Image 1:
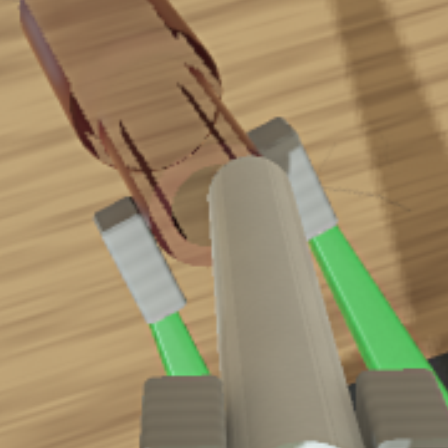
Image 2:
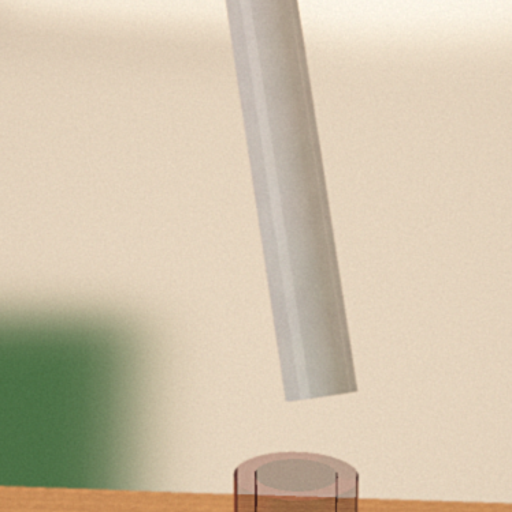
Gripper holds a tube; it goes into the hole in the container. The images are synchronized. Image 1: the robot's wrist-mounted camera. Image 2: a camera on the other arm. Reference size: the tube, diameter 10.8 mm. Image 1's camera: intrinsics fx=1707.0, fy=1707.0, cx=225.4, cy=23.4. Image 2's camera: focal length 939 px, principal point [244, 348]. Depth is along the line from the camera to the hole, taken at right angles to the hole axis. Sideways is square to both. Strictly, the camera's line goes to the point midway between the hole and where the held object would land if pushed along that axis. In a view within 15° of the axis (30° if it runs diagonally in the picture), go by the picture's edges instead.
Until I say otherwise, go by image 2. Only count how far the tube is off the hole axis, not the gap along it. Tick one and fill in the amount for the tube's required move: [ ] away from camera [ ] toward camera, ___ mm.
Toward camera, 5.1 mm
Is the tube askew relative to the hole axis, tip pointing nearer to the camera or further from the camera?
Nearer
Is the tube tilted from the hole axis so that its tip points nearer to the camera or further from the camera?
Nearer
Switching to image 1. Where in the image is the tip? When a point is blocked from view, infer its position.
[250, 197]
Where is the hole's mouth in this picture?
[215, 205]
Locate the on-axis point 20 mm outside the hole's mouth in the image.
[260, 276]
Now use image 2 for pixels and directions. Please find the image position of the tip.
[321, 396]
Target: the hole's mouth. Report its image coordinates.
[296, 474]
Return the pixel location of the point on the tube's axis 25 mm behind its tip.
[296, 230]
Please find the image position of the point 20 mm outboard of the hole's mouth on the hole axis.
[298, 341]
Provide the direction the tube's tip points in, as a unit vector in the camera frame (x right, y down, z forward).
[0.15, 0.99, -0.04]
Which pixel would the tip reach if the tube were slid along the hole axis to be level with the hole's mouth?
[320, 462]
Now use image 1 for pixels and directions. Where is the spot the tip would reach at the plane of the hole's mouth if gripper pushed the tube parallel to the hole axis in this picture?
[227, 164]
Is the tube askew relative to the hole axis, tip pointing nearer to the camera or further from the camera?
Further
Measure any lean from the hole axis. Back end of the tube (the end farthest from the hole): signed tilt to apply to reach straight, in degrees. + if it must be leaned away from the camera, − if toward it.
19°
